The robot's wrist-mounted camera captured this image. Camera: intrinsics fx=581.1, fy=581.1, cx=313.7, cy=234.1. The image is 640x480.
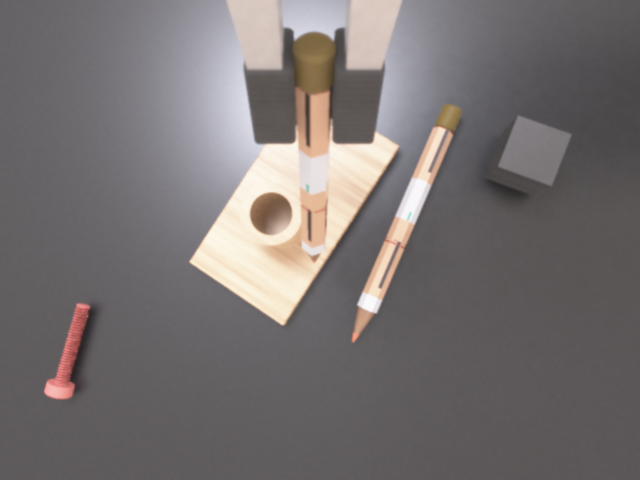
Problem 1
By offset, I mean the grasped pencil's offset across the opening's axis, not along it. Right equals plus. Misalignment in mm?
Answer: 17.1 mm

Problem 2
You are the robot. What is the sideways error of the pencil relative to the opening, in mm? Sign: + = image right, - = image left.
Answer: +17.1 mm

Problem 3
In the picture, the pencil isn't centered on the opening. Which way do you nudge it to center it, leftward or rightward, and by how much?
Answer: Leftward, 17.1 mm

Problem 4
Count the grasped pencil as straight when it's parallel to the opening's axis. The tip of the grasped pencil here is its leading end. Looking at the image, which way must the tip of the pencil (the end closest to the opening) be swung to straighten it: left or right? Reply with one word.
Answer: right

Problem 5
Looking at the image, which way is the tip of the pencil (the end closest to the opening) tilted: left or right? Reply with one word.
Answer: left

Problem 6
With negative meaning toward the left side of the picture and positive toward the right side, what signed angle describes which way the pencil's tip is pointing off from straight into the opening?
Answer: -5°

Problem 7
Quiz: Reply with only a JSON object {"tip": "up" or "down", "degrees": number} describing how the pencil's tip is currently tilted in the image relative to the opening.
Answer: {"tip": "down", "degrees": 23}

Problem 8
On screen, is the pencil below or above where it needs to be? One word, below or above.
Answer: below

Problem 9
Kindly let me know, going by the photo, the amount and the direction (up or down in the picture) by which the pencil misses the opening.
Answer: Down, 18.5 mm

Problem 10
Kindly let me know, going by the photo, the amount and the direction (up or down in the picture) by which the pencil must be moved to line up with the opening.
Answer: Up, 18.5 mm
